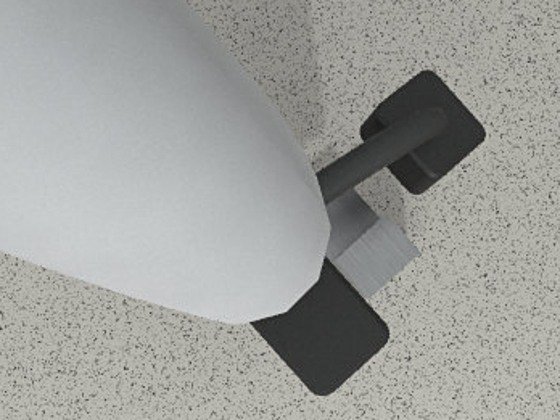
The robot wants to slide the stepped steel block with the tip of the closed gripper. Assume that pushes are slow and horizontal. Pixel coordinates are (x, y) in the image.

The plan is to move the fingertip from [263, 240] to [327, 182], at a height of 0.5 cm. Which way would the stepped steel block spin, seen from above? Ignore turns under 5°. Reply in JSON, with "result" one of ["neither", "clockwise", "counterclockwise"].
{"result": "clockwise"}
